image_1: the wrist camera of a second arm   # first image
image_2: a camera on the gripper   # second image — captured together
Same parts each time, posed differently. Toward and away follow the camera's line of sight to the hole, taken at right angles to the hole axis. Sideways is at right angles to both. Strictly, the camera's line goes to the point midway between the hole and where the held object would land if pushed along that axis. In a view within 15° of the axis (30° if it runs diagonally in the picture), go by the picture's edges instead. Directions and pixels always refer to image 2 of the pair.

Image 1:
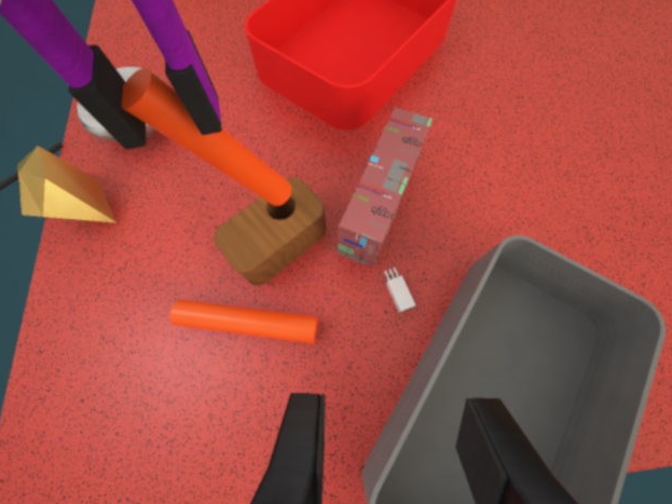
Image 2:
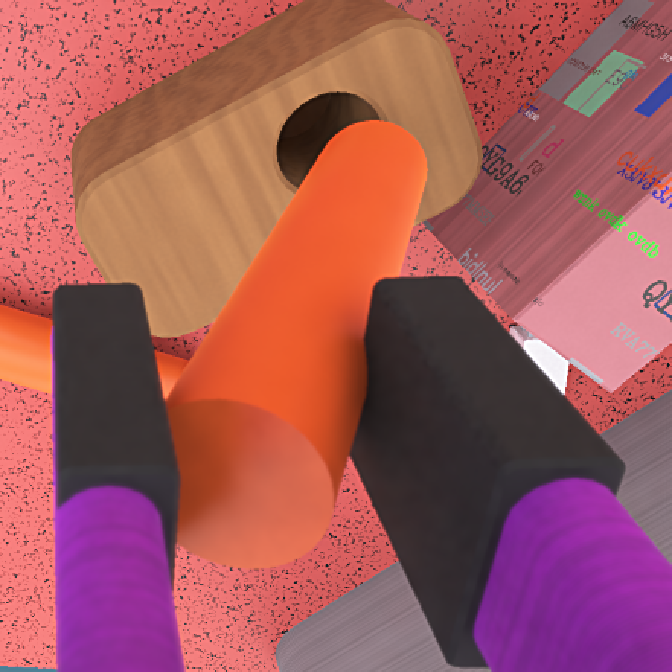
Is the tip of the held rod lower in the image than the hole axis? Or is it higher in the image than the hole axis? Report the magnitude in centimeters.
0.06 cm higher

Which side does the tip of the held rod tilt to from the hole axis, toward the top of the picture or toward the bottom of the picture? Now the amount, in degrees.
1° down

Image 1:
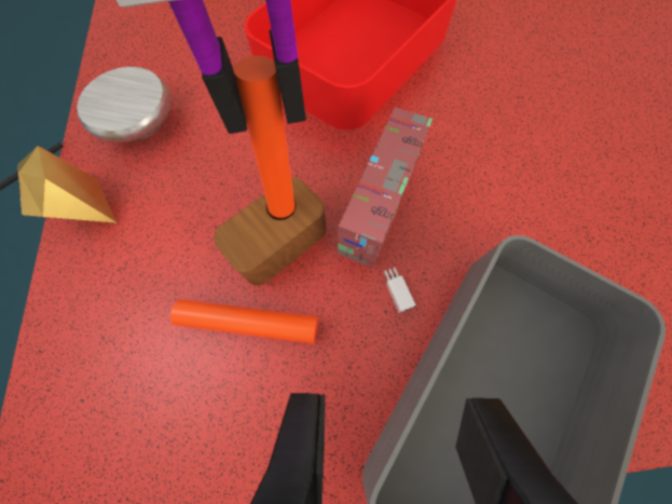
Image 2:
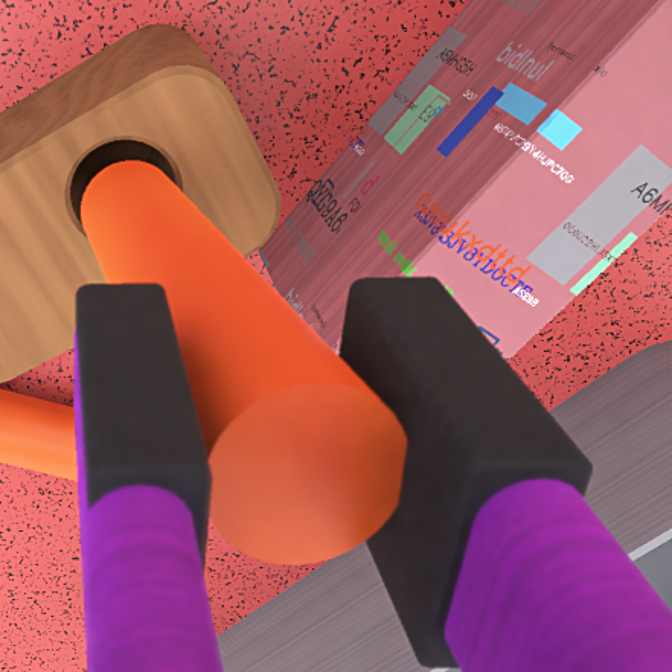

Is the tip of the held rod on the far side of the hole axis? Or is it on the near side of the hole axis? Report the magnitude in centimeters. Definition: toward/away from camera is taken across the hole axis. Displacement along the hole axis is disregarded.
0.21 cm to the far side

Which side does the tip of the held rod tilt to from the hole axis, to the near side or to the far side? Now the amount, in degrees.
6° to the far side

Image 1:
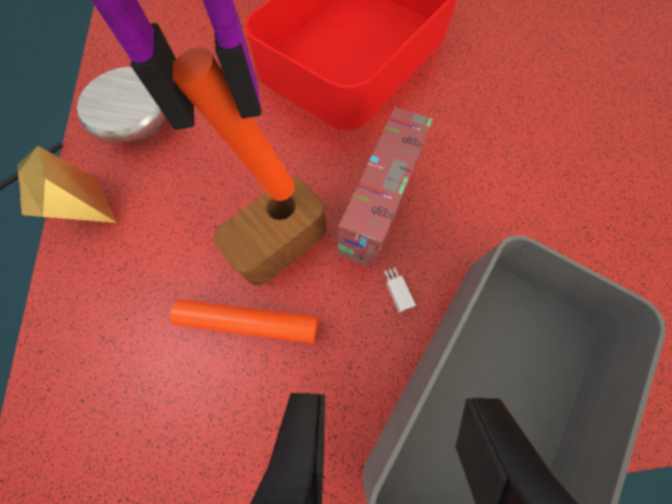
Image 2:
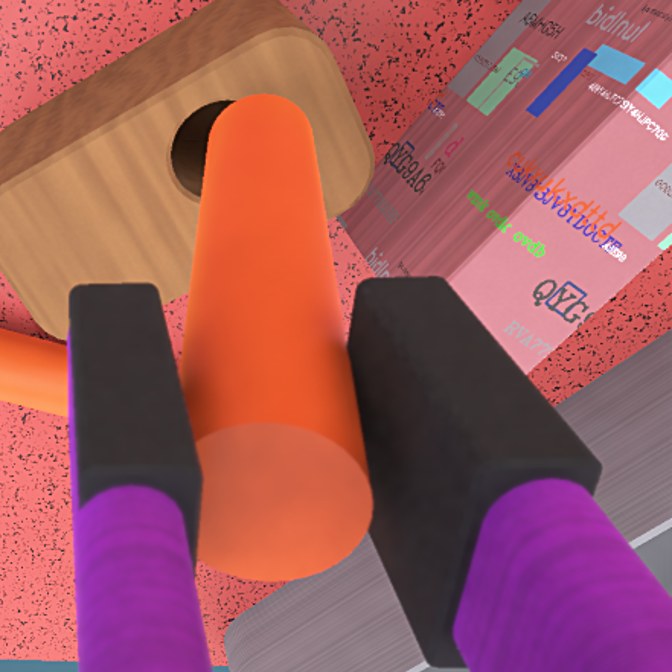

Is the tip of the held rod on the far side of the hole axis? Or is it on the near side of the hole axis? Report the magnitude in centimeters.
0.31 cm to the near side

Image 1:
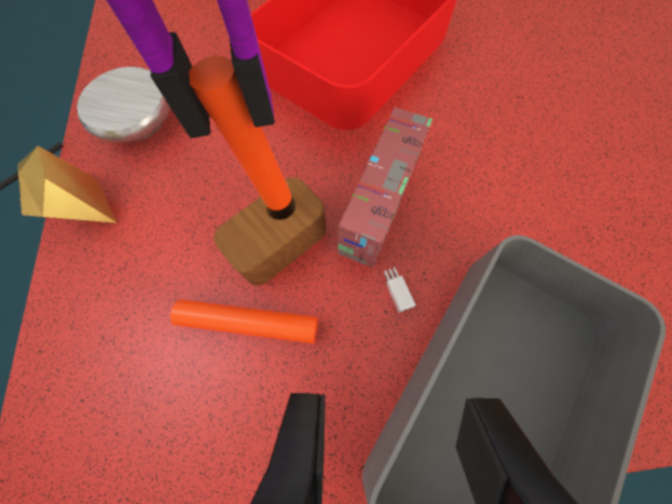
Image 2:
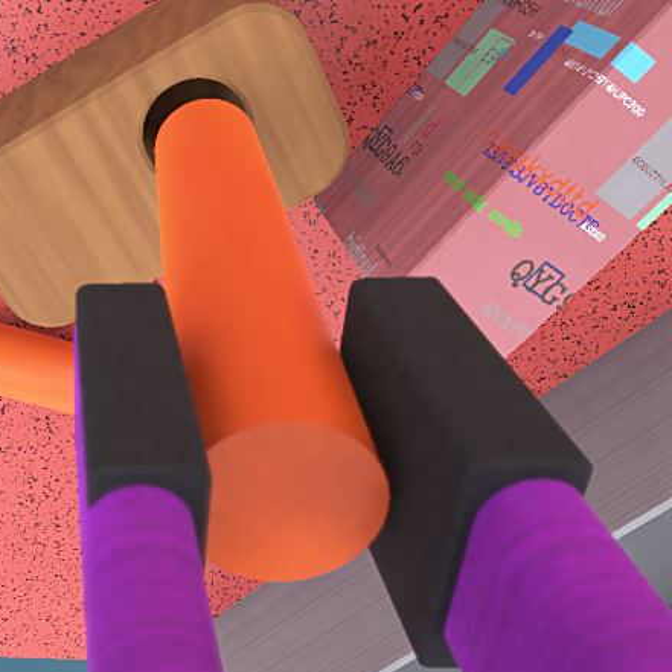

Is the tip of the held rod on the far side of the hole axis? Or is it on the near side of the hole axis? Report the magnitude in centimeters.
0.04 cm to the near side

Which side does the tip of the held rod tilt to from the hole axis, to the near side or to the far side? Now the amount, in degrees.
2° to the far side

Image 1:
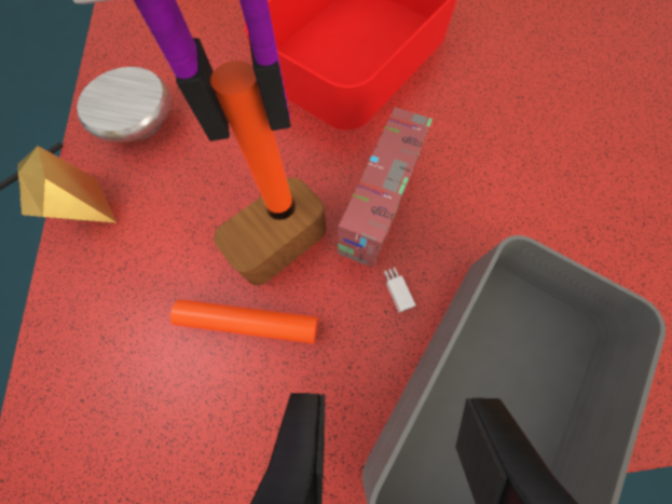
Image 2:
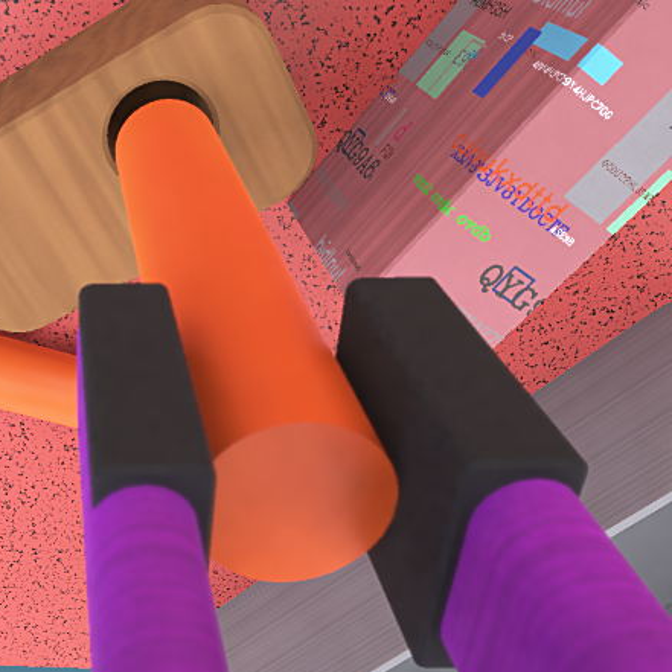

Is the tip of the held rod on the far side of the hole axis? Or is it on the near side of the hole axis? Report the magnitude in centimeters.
0.00 cm

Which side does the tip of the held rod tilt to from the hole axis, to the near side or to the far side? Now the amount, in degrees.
0°

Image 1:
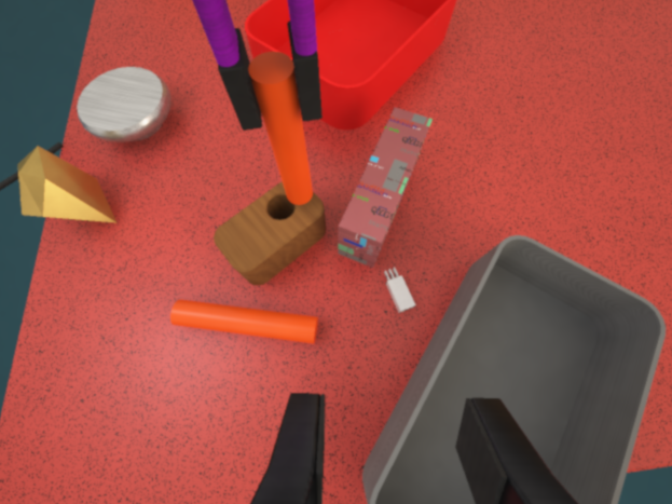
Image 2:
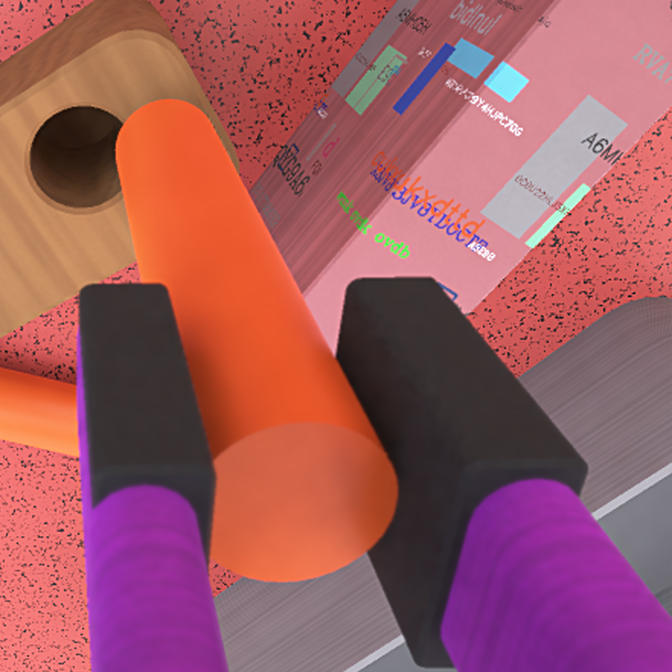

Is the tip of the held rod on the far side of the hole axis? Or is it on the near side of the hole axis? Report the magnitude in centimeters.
0.04 cm to the near side

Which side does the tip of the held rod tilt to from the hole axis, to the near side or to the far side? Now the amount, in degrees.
0°
